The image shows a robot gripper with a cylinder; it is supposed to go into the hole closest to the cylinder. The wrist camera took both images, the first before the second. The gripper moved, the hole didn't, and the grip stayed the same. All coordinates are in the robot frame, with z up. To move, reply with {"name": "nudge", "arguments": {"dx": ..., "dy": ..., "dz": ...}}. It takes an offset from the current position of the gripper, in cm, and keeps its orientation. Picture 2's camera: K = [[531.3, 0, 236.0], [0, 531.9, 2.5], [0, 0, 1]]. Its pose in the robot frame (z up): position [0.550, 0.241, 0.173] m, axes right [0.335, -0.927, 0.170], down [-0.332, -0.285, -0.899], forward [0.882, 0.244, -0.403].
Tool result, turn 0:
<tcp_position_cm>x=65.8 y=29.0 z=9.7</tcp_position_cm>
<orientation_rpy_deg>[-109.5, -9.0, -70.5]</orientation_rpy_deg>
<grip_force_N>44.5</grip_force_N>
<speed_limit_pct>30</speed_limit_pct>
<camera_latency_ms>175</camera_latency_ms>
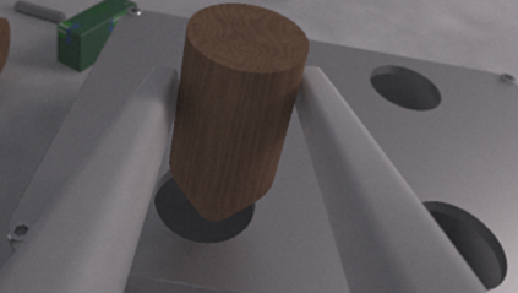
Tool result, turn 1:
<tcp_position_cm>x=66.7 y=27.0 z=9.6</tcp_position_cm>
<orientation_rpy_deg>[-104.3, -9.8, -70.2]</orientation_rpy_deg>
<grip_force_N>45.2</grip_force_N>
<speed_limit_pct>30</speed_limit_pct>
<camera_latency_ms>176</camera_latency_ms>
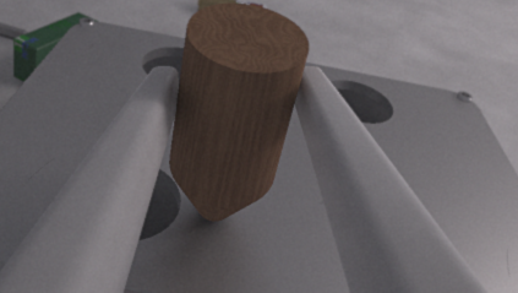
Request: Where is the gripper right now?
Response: x=66.7 y=27.0 z=9.6

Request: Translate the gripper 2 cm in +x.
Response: {"name": "nudge", "arguments": {"dx": 2.0, "dy": 0.0, "dz": 0.0}}
